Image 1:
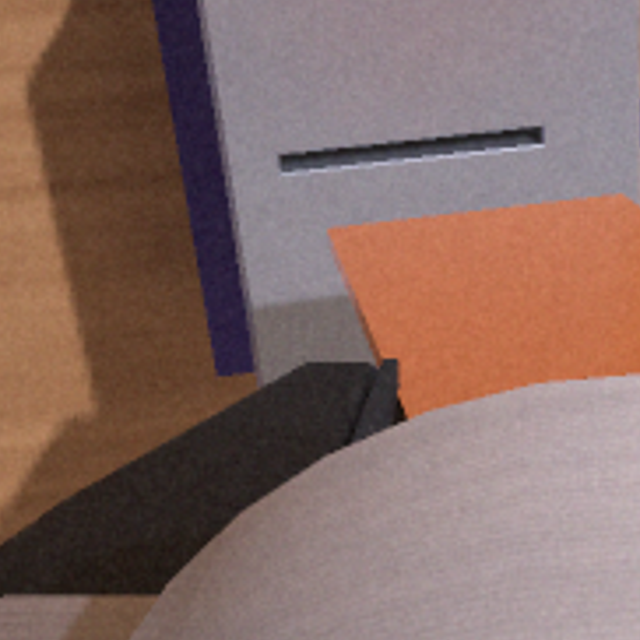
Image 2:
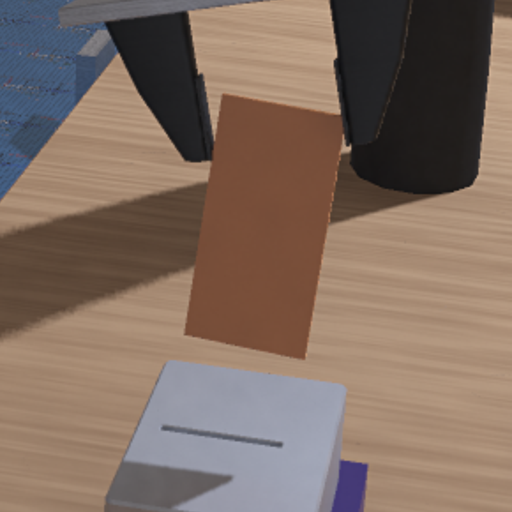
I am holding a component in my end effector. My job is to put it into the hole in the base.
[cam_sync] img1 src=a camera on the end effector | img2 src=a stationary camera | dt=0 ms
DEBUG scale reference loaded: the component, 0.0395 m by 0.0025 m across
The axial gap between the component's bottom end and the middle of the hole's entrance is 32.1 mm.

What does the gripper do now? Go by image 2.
Swing the component's tail end 5 degrees left and 10 degrees toward the camera, pivoting on its tip. Move the component 6 mm left and 2 mm toward the camera. Then guide it straight in.
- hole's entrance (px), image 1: [413, 150]
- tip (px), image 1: [479, 219]
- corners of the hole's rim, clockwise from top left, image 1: [278, 156], [542, 127], [542, 144], [281, 173]
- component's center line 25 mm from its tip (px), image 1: [523, 270]
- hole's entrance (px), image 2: [221, 435]
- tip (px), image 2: [244, 346]
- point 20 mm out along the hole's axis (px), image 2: [224, 381]
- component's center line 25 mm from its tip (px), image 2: [256, 271]
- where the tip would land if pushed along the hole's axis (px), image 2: [238, 434]
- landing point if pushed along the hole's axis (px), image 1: [446, 131]

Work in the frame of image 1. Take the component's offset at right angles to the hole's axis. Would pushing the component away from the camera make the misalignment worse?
No

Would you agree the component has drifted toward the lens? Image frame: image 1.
Yes
